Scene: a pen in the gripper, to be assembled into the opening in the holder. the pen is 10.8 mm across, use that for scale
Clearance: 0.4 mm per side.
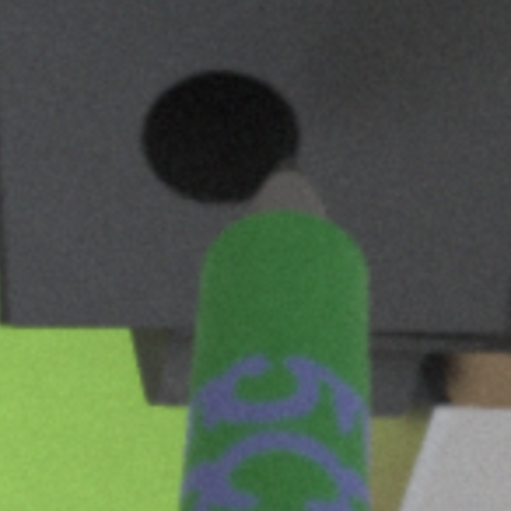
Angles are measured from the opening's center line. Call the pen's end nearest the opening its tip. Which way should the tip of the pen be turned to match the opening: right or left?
Left
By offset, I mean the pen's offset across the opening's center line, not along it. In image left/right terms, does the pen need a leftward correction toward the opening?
Yes
